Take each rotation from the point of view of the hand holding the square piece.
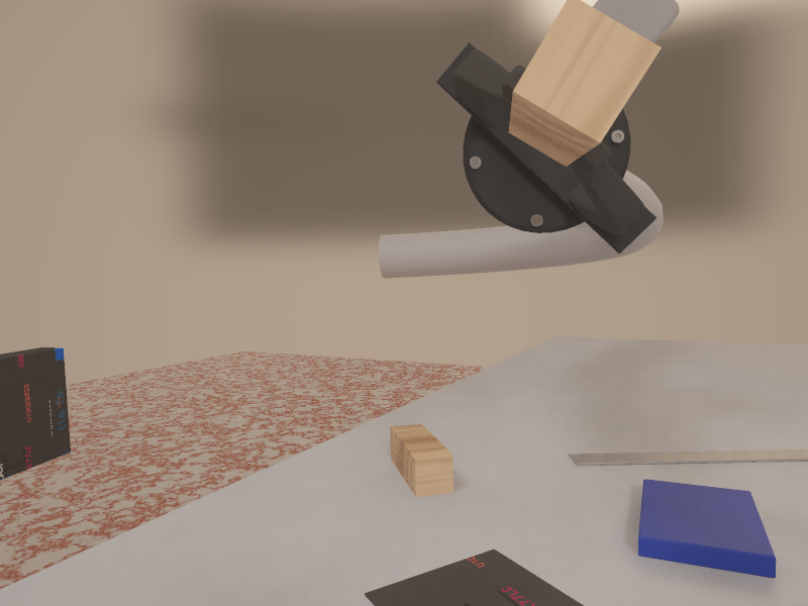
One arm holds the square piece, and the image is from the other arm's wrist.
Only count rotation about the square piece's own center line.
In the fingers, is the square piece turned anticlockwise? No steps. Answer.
No

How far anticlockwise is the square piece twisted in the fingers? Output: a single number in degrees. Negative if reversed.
-12
